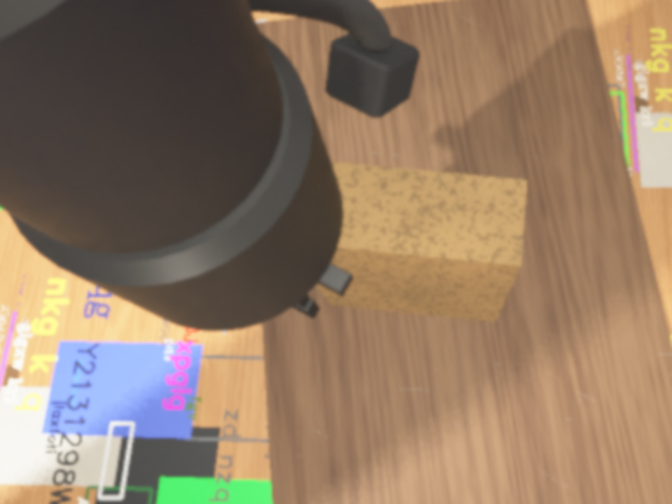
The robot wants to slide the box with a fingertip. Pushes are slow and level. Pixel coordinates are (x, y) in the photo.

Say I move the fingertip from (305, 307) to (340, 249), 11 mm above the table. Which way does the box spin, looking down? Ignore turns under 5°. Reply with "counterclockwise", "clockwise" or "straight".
clockwise
